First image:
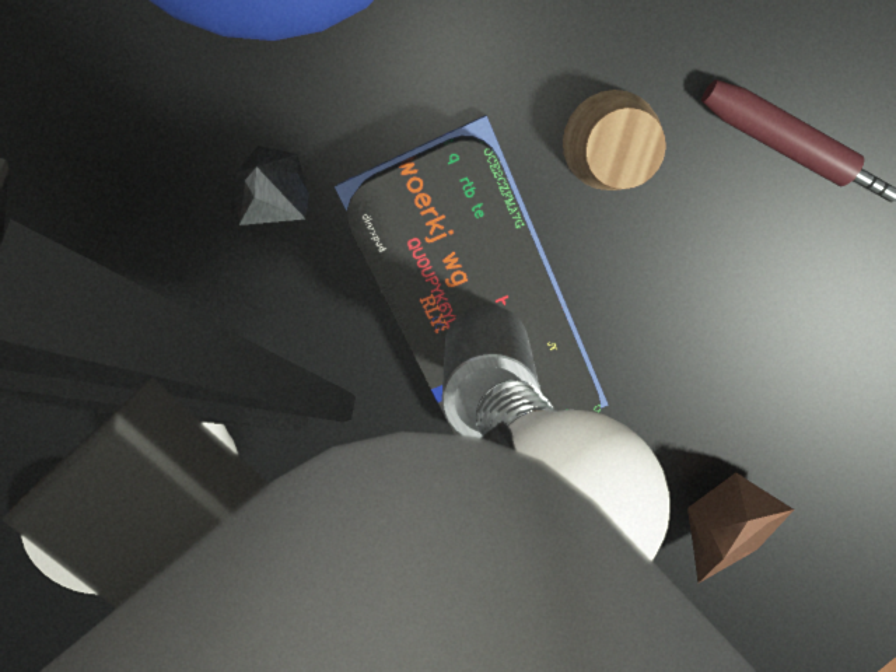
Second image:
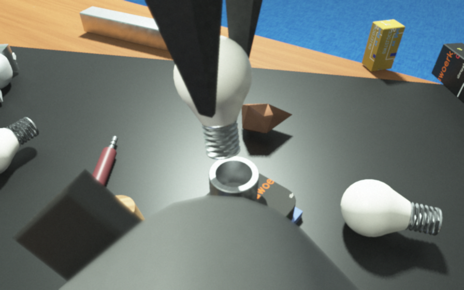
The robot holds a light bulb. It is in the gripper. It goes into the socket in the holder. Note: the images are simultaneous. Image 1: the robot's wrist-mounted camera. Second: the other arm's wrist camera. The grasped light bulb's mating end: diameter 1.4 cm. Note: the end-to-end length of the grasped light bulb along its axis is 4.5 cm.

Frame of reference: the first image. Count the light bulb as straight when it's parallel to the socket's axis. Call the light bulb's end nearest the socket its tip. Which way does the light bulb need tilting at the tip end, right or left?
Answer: Right
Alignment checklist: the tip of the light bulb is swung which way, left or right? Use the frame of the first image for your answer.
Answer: left
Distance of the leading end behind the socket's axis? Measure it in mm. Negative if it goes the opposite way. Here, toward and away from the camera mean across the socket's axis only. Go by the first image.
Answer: -3
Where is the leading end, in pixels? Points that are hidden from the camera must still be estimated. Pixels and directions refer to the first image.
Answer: (508, 410)
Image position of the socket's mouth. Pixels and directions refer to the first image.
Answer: (491, 401)
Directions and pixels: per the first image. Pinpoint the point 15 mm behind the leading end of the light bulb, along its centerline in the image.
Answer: (537, 449)
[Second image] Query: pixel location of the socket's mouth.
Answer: (233, 173)
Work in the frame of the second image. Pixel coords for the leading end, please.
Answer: (223, 152)
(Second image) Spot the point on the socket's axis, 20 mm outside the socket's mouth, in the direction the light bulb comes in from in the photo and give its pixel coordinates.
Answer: (234, 135)
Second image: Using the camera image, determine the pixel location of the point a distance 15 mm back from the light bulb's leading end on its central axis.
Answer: (218, 116)
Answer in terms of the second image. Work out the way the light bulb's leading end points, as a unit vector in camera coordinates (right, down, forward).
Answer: [0.11, 0.89, 0.43]
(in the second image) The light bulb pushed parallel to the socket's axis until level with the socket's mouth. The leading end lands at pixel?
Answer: (223, 171)
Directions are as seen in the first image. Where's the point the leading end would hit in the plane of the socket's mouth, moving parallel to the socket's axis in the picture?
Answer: (505, 386)
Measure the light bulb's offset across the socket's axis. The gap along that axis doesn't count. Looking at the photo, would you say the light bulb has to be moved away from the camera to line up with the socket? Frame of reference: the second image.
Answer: No
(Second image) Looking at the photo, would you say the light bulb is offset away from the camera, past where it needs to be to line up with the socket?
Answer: Yes
